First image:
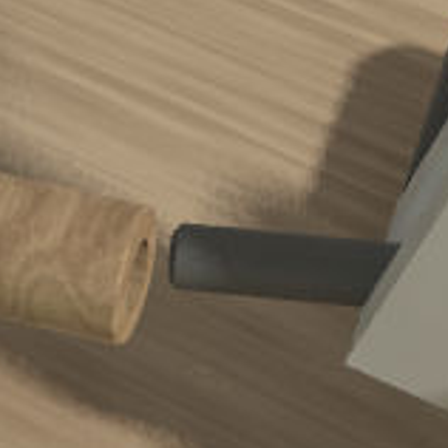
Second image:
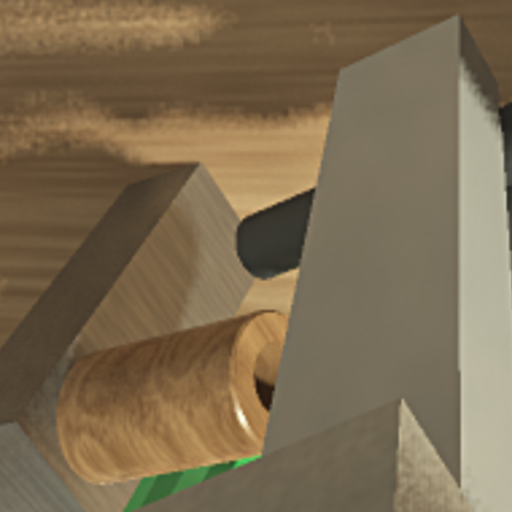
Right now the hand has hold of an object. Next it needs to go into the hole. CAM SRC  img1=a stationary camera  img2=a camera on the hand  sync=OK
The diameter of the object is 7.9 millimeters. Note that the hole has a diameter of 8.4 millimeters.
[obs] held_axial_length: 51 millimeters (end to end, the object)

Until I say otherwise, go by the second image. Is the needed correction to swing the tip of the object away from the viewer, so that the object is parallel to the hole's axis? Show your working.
Tip at (255, 248)
30 mm back along its center line: (445, 170)
If it were straight, that would be at (466, 190)
The difference has a component of 14.3 px toward the viewer
At about 4.38 px/mm, that's 14.3 / 4.38 = 3.3 mm
Its back end leans asin(3.3 / 30) = 6° that way, so its tip points away from the viewer
Answer: No
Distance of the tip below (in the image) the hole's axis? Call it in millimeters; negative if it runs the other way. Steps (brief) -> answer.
Tip at (255, 248), hole at (276, 378)
Gap along the axis ≈ 0.6 mm
Pushed straight in, it lands at (251, 249)
Its miss has a component of 131.2 px toward the top of the picture
Scale that way ≈ 8.76 px/mm
Offset = 131.2 / 8.76 = 15.0 mm
Answer: -15.0
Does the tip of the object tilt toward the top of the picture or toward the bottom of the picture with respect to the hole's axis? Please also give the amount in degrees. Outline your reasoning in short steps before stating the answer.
Tip at (255, 248)
30 mm back along its center line: (445, 170)
If it were straight, that would be at (466, 190)
The difference has a component of 22.4 px toward the top of the picture
At about 9.32 px/mm, that's 22.4 / 9.32 = 2.4 mm
Its back end leans asin(2.4 / 30) = 5° that way, so its tip points toward the bottom of the picture
Answer: 5° down
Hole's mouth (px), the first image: (137, 276)
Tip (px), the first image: (172, 255)
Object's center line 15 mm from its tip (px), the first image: (299, 267)
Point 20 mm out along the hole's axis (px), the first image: (314, 315)
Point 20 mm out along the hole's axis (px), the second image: (418, 347)
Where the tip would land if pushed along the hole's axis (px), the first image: (167, 254)
